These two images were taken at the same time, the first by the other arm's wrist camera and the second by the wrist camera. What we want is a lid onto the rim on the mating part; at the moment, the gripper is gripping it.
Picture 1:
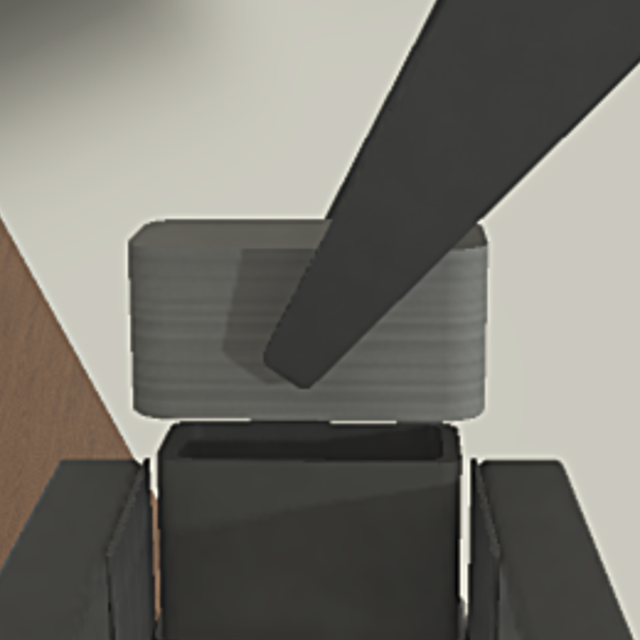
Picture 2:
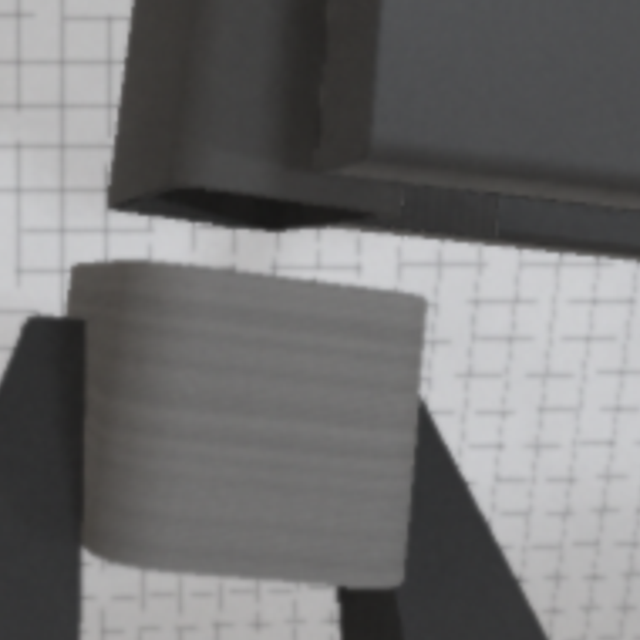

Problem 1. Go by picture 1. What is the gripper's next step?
It's lined up and straight, so push it straight on.
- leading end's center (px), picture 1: (311, 396)
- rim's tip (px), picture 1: (311, 440)
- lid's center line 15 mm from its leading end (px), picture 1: (310, 275)
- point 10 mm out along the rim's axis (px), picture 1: (311, 362)
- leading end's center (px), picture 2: (225, 278)
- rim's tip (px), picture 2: (233, 212)
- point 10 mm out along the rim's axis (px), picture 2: (219, 328)
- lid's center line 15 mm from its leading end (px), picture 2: (205, 457)
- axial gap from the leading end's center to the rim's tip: 5.7 mm
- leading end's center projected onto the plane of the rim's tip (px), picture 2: (233, 212)
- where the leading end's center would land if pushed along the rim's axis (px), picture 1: (311, 440)
